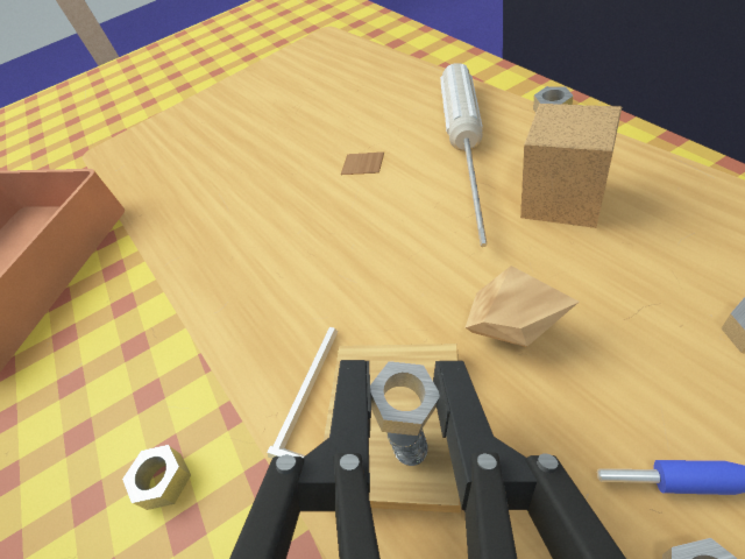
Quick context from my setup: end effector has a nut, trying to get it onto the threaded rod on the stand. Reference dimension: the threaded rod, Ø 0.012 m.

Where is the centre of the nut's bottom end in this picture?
(401, 404)
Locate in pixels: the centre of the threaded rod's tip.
(403, 428)
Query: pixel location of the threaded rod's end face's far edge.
(397, 412)
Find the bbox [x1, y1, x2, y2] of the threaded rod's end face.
[385, 411, 421, 446]
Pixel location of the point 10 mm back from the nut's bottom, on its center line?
(404, 391)
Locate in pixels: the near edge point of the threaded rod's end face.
(409, 445)
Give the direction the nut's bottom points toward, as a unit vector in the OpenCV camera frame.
[-0.04, 0.61, 0.79]
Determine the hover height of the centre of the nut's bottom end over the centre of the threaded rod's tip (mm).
4.0 mm
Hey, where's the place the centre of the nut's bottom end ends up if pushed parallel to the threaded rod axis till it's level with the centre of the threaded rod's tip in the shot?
(403, 410)
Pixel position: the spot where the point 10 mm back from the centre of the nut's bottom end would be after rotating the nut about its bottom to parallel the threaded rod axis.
(396, 390)
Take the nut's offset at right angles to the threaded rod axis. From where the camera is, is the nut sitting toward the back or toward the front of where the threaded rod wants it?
back
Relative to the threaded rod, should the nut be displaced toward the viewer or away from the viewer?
Toward the viewer
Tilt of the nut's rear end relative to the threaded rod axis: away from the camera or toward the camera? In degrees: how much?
Toward, 6°
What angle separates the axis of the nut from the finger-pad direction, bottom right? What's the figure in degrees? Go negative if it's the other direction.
0
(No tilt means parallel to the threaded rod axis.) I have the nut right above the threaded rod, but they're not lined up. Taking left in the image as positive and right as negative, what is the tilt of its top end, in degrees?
-13°
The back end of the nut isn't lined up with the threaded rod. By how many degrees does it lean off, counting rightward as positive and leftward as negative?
+13°
